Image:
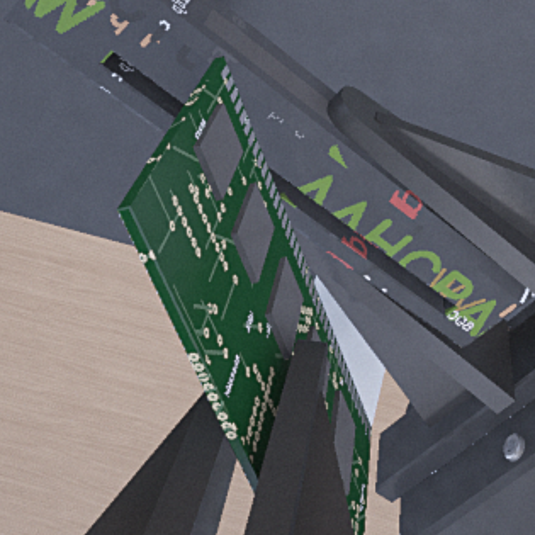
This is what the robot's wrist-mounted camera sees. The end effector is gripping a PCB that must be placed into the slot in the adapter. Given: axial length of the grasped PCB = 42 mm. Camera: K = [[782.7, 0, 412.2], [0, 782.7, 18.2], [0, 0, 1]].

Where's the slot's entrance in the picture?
(292, 195)
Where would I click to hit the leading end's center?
(300, 259)
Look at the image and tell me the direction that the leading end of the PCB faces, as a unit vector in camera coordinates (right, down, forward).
[0.01, -0.34, 0.94]
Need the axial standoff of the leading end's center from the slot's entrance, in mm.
9.8 mm
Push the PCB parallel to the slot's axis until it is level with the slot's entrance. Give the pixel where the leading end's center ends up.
(307, 222)
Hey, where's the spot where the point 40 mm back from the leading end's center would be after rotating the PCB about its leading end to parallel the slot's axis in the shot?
(257, 479)
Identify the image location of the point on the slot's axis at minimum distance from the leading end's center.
(283, 231)
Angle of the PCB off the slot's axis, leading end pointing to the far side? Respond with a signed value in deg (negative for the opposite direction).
5
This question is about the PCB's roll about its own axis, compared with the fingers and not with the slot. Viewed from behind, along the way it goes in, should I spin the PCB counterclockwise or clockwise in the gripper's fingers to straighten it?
clockwise
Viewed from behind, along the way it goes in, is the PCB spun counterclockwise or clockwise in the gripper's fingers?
counterclockwise
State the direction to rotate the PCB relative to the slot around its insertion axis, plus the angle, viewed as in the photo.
counterclockwise, 30°
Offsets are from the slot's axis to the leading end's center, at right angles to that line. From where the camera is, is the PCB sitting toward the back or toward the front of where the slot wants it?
back
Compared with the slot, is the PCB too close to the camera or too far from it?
Too far
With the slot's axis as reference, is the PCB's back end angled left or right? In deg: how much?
Left, 1 deg
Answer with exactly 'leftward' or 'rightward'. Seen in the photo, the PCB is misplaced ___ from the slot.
rightward
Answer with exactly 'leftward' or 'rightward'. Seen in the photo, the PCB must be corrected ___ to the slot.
leftward
